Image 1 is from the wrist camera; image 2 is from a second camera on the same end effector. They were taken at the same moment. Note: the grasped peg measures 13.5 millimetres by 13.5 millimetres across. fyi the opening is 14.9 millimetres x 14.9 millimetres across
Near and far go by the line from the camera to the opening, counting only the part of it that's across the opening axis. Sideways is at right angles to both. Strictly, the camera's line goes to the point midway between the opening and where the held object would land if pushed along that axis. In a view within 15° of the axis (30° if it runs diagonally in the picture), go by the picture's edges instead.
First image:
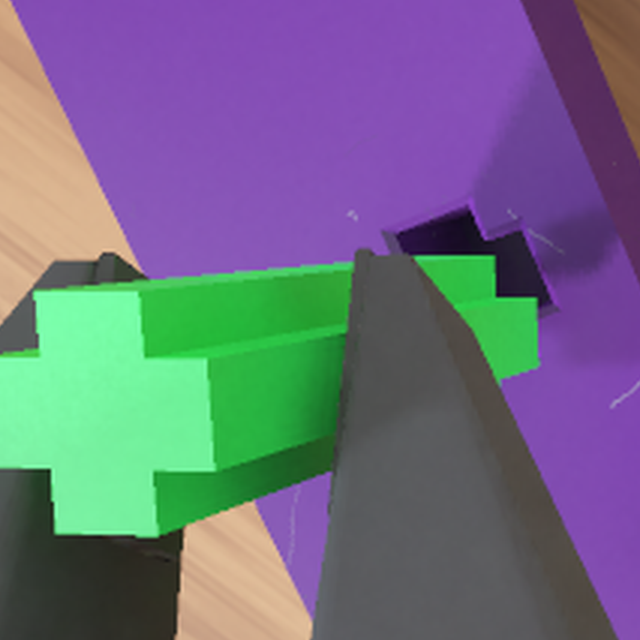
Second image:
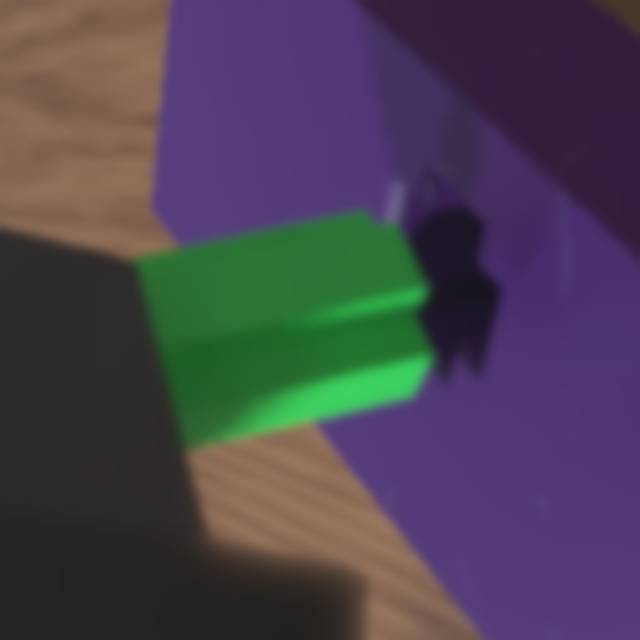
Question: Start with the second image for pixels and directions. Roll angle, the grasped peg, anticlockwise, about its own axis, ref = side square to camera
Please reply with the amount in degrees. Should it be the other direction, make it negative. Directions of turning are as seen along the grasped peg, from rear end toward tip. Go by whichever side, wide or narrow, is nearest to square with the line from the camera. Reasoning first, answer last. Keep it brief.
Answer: Across its tip, its midline runs from (358, 231) to (421, 375)
Square to the camera, that would run from (370, 217) to (407, 387)
So it's rolled about 27° anticlockwise
Answer: 27
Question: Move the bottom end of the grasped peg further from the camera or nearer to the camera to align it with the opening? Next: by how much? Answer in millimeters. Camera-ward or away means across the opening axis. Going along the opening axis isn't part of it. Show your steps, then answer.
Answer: The second image: tip at (389, 302), opening at (436, 276)
The first image: tip at (464, 331), opening at (461, 295)
Let g be the gap along the axis, d the offset away from the second image's camera, and s the offset downward in the second image
s ≈ 1.1 mm
In the second image it looks 4.0 mm out along the axis: 0.85 g + 0.52 d = 4.0
In the first image it looks 3.0 mm across the axis (down is positive): -0.76 d + 0.65 s = 3.0
Solving: g = 6.5 mm, d = -3.0 mm
Answer: Further, 3.0 mm
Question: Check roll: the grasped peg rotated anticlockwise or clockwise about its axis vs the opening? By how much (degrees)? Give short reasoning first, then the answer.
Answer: Across its tip, its midline runs from (358, 231) to (421, 375)
Matched to the opening, that would run from (353, 252) to (427, 355)
So it's rolled about 20° clockwise
Answer: Clockwise, 20°
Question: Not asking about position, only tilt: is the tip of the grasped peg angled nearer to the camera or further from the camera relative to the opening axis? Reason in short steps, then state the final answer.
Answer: If it were straight, the grasped peg would be seen about 61° from end-on
It's seen about 67° from end-on
Its rear end leans 67 - 61 = 6° further from the camera, so its tip points nearer to the camera
Answer: Nearer
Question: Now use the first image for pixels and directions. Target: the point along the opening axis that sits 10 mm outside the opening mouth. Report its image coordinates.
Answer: (424, 311)
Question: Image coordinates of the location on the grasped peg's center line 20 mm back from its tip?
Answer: (350, 357)
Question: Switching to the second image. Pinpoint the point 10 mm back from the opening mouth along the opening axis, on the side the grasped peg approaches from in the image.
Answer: (329, 301)
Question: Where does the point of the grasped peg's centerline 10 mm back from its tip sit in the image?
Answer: (269, 329)
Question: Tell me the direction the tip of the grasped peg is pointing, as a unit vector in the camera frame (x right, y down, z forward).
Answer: [0.87, -0.22, 0.45]
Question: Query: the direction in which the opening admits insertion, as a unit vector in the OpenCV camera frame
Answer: [0.80, -0.23, 0.55]
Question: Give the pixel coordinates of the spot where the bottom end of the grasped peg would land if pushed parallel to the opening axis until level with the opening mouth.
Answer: (458, 285)
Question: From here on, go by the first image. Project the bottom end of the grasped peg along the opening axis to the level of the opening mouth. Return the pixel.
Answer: (486, 320)
